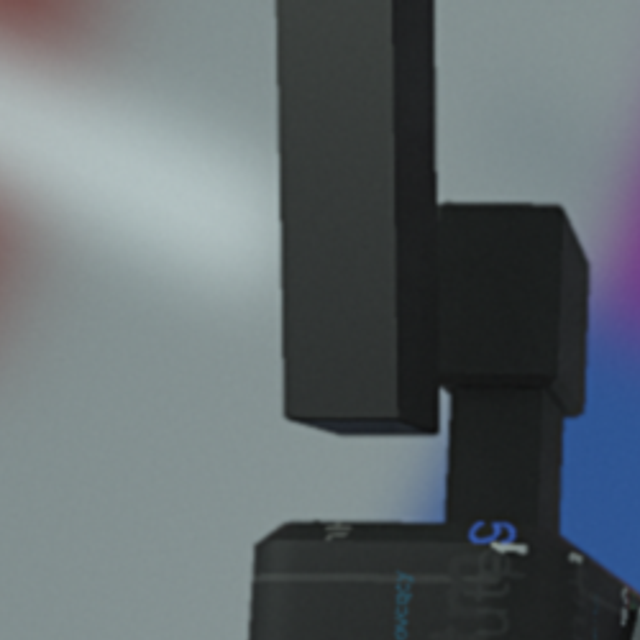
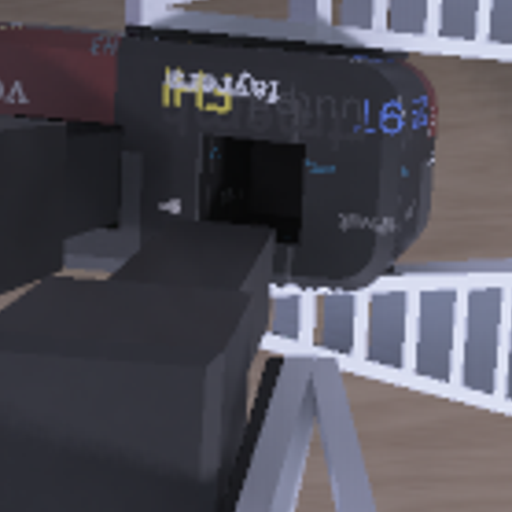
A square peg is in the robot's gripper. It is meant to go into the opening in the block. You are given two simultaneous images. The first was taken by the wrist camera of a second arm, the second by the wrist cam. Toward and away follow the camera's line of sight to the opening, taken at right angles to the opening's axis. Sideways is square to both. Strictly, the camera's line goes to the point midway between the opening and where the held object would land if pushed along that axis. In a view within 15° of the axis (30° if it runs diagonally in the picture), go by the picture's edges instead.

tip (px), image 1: (366, 428)
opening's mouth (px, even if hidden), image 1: (439, 549)
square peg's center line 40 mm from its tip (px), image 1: (359, 11)
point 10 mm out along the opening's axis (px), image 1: (444, 448)
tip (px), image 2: (222, 271)
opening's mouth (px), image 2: (250, 190)
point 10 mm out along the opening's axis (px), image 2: (228, 198)
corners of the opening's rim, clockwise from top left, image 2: (200, 134), (303, 144), (298, 245), (197, 236)
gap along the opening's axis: 1.18 cm
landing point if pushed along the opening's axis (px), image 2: (247, 256)
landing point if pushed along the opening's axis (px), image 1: (359, 548)

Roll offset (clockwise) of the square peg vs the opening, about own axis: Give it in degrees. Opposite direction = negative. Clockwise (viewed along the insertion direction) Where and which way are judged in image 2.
1.0

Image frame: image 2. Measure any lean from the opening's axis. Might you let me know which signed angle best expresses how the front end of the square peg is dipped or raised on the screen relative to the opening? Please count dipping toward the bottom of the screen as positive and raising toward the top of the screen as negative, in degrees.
-1.5°

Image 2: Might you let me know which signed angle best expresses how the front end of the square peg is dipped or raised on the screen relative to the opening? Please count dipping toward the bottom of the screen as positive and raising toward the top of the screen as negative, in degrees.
-1.5°

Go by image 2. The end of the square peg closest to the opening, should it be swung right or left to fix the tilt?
It should be swung right.

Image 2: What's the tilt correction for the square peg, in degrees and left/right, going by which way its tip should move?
7.5° right

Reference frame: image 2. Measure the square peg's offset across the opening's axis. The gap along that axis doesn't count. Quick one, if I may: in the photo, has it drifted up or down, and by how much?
Down, 7.8 mm

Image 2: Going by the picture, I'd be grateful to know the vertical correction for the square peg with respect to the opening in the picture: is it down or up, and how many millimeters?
Up, 7.8 mm
